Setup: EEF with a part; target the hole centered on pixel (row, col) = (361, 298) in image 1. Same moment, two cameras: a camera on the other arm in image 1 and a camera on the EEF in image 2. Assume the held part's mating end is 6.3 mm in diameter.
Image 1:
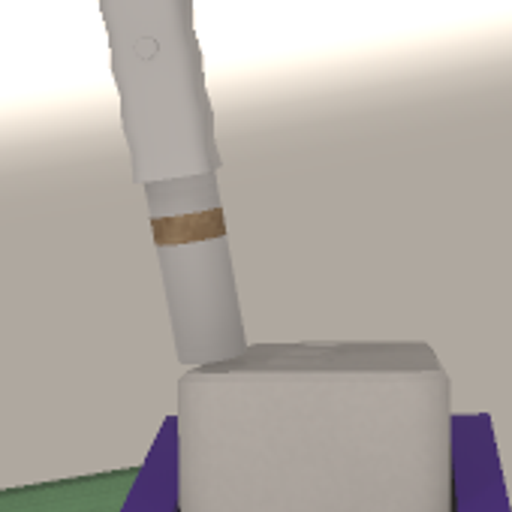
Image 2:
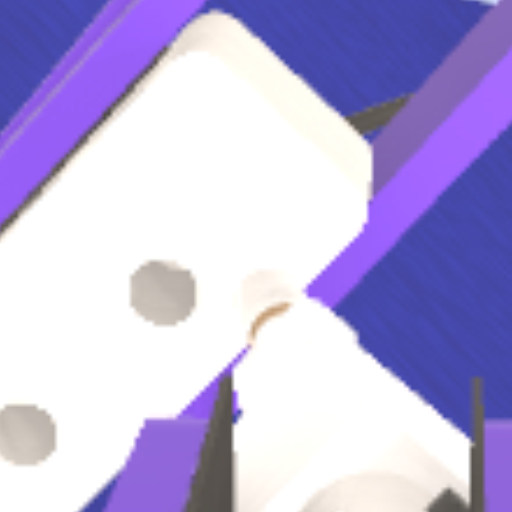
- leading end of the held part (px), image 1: (212, 356)
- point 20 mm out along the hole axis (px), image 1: (295, 145)
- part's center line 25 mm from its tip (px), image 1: (160, 73)
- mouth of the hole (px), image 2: (163, 292)
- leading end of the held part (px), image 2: (269, 298)
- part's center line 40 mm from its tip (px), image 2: (337, 468)
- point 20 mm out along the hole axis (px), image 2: (134, 370)
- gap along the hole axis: 1 mm
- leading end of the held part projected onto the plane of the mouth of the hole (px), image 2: (270, 296)
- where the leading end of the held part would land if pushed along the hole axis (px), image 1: (213, 365)

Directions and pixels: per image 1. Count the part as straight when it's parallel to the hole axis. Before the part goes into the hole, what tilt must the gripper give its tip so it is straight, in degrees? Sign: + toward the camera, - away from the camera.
+8°

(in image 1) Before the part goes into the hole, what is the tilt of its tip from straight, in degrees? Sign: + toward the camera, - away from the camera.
-8°

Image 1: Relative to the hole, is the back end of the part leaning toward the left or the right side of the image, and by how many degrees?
Toward the left side, 9 degrees

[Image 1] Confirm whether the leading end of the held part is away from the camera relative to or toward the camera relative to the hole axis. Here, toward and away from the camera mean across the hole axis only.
toward

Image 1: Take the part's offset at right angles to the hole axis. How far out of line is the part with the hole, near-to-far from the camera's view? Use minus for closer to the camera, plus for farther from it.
-6 mm

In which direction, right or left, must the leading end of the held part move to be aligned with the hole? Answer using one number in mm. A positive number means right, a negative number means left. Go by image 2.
-9

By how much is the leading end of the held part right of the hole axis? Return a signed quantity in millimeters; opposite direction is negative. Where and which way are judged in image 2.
+9
